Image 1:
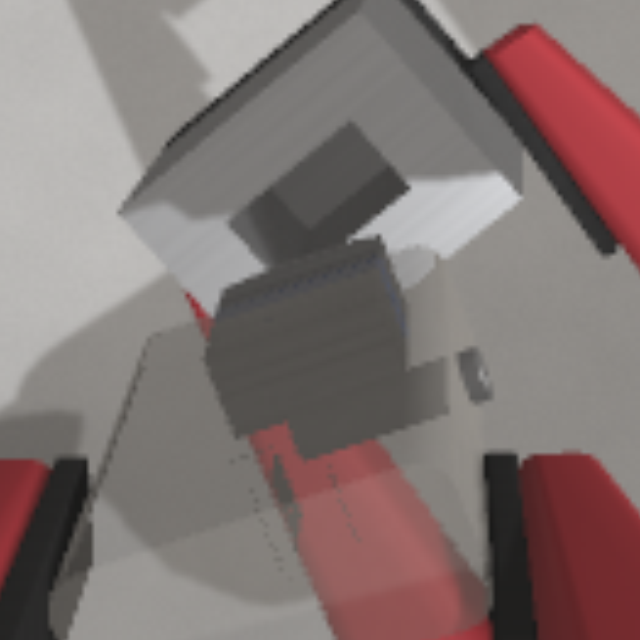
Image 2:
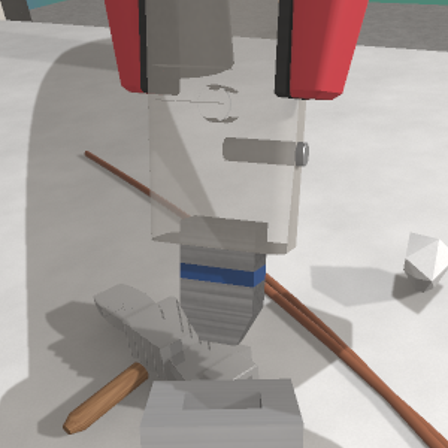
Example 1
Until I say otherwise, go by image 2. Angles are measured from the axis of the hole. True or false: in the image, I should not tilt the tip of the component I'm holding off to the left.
True
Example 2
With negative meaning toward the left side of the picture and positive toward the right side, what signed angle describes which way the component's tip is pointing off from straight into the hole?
-2°
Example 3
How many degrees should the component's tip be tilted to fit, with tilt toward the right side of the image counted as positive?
2°
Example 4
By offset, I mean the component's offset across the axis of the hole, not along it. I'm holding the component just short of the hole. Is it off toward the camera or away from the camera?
It's off toward the camera.
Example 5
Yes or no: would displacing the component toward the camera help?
No
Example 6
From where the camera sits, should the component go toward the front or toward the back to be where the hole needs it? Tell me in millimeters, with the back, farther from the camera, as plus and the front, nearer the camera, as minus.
+2.0 mm
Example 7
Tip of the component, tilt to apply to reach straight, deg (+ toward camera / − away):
3°
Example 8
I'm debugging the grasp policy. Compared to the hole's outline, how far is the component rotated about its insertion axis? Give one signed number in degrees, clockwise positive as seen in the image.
21°
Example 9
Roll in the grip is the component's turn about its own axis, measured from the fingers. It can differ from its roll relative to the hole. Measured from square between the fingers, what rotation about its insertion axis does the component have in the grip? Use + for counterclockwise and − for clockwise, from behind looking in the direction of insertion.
19°
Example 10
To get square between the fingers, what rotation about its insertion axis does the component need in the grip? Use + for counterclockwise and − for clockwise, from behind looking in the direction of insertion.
-19°
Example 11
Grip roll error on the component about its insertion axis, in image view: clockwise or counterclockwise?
counterclockwise
